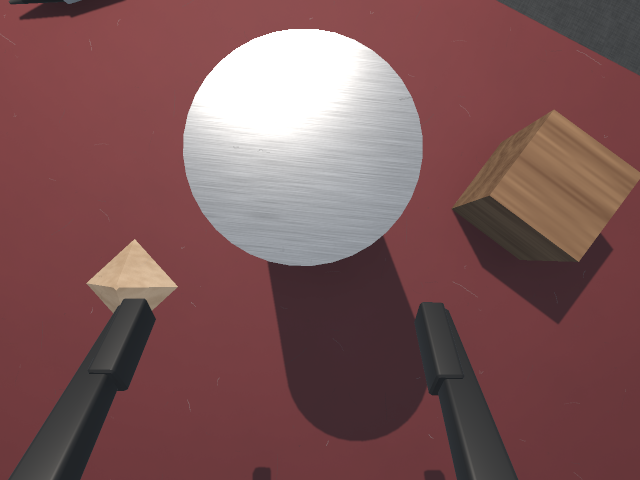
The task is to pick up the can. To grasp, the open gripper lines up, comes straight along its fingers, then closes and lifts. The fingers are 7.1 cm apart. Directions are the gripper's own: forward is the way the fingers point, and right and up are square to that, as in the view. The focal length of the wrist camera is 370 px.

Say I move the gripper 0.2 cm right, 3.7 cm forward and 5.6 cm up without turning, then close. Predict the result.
The fingers miss it, and close on air.
